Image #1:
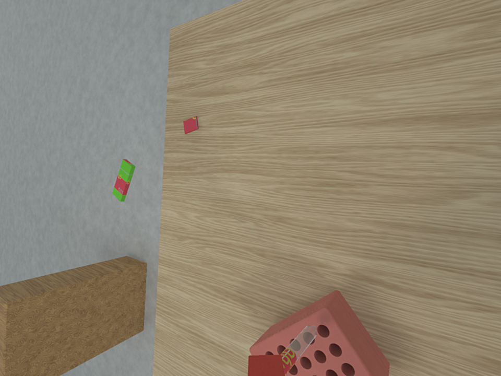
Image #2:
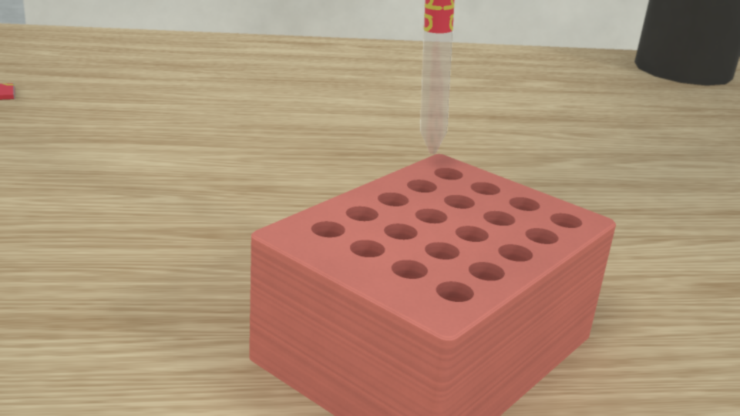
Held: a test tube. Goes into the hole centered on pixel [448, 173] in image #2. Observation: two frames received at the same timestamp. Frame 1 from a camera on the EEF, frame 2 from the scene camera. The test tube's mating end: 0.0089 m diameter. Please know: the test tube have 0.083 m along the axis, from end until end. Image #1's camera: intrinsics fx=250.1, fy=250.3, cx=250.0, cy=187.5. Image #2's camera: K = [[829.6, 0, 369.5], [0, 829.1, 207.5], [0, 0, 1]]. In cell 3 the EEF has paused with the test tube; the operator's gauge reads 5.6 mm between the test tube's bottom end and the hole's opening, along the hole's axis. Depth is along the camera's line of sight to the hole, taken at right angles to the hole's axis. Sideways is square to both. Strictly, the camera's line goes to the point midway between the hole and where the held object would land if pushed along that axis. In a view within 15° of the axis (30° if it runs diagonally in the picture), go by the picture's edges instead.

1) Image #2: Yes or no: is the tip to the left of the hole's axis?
yes

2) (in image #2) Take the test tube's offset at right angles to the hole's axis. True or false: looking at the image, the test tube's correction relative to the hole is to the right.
True

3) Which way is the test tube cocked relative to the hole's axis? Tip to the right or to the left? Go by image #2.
right

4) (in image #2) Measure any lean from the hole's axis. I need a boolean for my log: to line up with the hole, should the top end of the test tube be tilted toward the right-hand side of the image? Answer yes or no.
yes

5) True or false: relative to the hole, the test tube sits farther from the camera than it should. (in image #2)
True

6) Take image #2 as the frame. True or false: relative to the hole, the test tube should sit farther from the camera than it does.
False
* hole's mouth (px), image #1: (323,331)
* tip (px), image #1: (314,327)
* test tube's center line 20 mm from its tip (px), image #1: (303,339)
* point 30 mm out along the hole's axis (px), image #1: (310,353)
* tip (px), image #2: (432,152)
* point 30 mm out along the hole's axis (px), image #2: (460,86)
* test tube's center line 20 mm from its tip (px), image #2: (435,94)
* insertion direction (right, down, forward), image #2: [-0.08, 0.89, 0.45]
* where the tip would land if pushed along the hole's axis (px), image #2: (430,168)
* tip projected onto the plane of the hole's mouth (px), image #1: (316,323)
